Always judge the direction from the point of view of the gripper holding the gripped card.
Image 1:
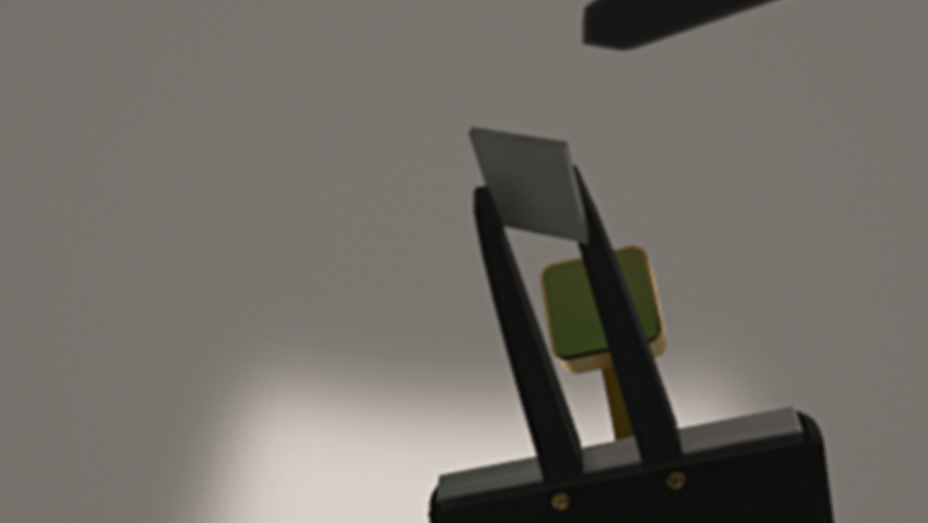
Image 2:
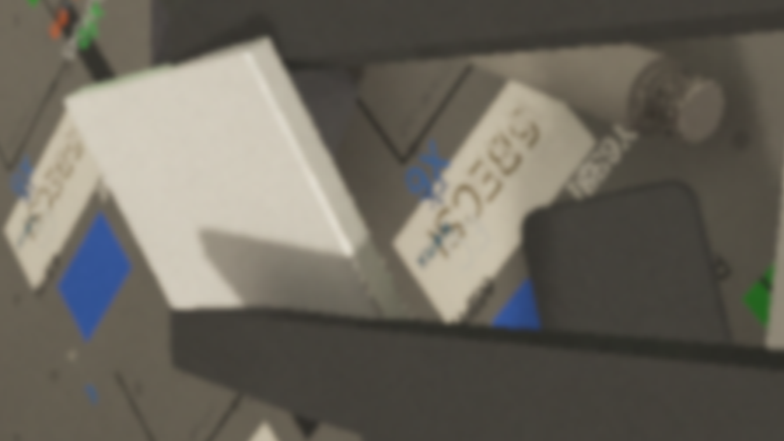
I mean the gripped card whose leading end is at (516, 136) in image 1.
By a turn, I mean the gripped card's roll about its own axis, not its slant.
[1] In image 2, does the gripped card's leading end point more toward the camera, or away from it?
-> away
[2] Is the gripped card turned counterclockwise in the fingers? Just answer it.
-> yes
